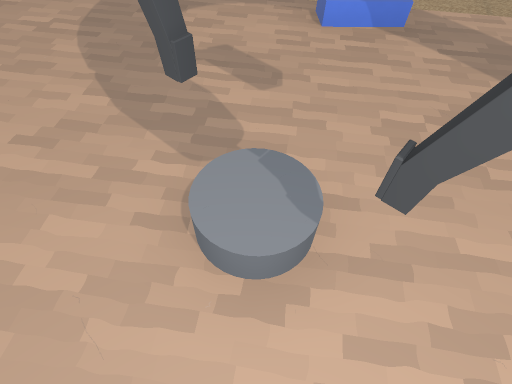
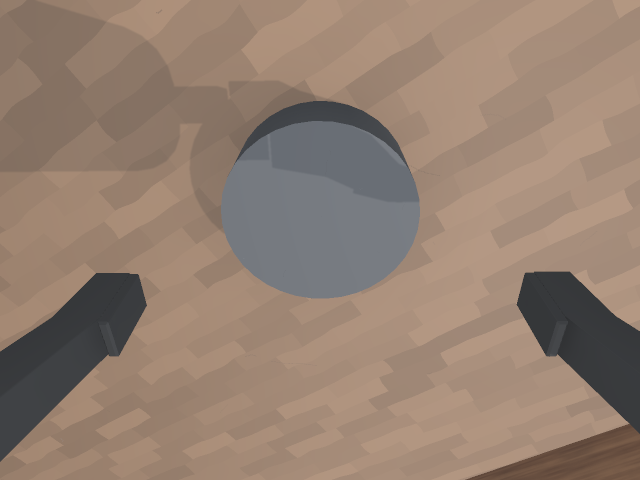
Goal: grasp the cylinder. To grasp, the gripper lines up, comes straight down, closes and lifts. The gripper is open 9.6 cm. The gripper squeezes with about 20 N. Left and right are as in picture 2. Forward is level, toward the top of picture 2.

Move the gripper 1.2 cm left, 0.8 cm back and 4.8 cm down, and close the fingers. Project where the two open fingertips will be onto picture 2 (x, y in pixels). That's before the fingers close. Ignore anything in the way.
[161, 227] and [429, 225]

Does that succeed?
Yes.
